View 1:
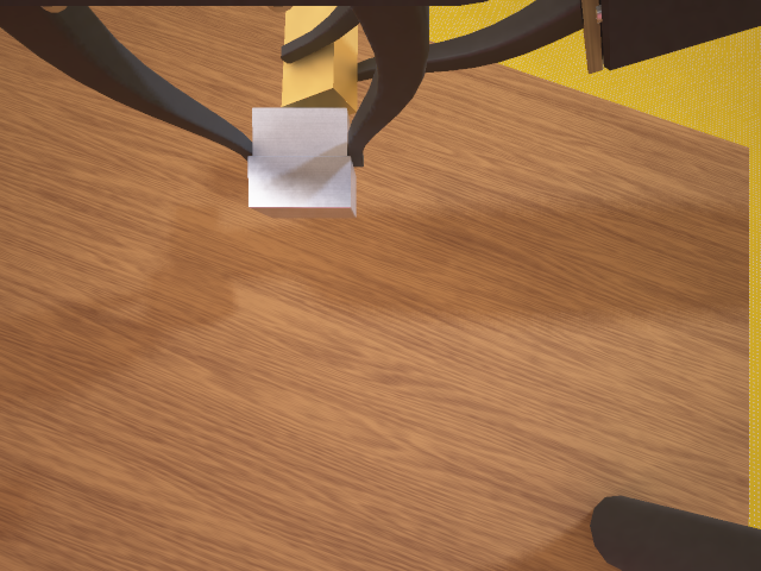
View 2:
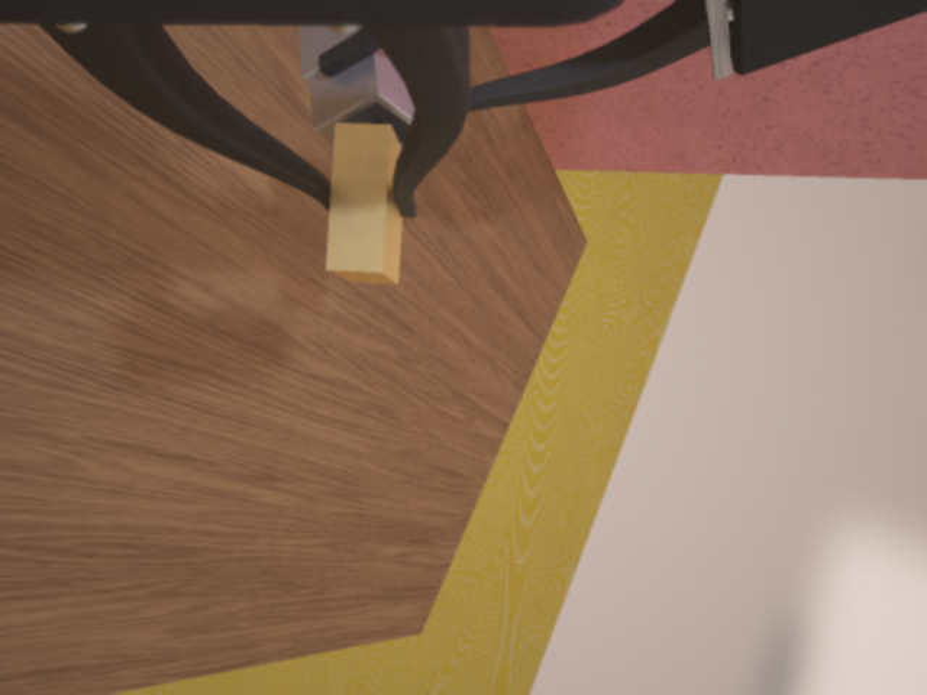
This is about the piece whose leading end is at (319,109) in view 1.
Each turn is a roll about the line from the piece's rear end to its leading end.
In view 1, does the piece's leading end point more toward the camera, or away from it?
toward
